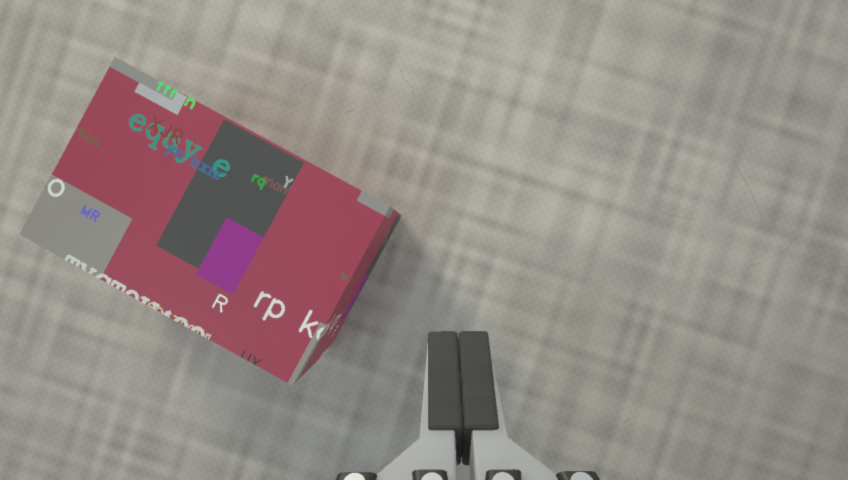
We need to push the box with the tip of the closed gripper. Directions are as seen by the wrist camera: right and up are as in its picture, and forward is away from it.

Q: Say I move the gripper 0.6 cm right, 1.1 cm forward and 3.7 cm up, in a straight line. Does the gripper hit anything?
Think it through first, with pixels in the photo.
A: Path of the gripper's tip: [457, 352] to [474, 215]
Height above the table: 3.3 cm to 2.1 cm
Nothing is in the way.
Answer: No.
